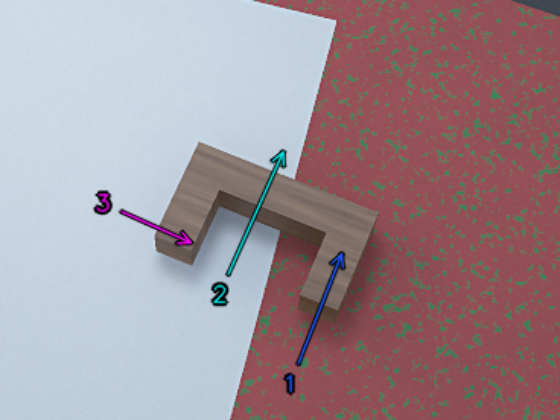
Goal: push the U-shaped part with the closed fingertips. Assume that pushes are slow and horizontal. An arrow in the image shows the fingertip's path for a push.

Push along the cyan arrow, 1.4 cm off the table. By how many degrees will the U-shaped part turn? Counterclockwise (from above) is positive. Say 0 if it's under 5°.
-29
